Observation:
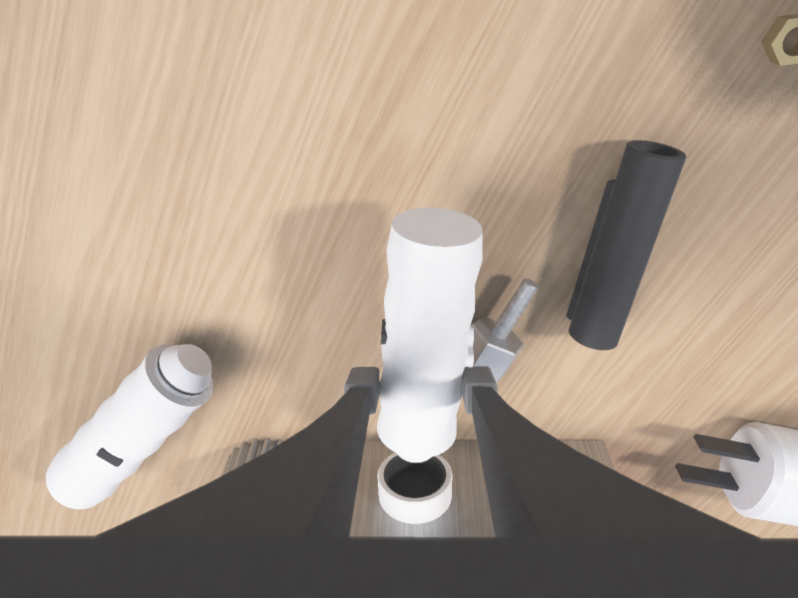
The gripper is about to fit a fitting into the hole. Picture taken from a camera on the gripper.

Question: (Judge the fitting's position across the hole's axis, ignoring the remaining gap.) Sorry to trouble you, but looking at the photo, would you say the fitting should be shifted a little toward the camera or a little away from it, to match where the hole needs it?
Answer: away
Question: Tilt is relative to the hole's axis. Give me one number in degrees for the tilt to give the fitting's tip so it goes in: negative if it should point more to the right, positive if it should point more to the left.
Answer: -5°
